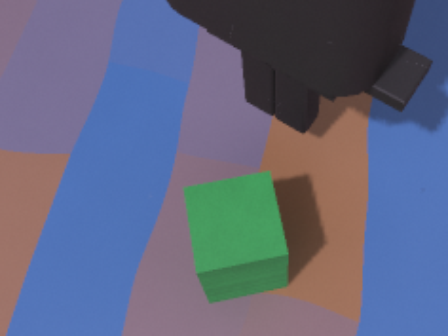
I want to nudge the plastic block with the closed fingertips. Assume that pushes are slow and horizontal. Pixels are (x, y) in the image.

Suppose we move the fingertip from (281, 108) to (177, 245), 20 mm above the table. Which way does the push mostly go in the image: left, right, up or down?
down

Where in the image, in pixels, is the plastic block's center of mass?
(238, 240)

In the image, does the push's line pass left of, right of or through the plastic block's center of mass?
Left of it

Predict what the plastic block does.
It slides, and turns counterclockwise by about 30° (seen from above).
